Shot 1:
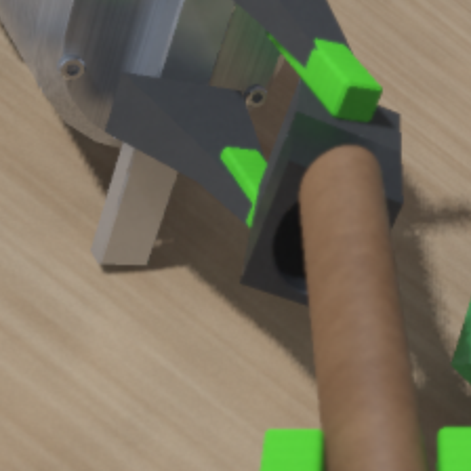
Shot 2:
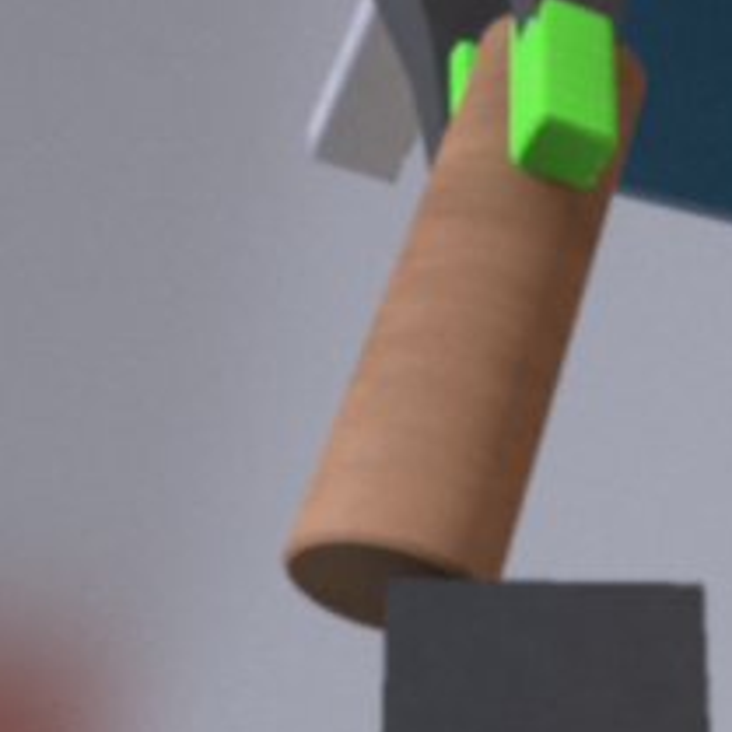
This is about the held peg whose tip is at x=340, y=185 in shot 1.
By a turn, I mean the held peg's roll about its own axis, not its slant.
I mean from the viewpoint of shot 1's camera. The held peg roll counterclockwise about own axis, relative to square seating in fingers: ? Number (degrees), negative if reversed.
-19
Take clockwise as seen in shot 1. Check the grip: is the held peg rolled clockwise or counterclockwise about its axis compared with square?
Clockwise
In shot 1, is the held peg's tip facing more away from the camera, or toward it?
Away
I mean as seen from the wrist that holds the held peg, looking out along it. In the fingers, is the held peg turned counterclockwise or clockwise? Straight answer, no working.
Clockwise
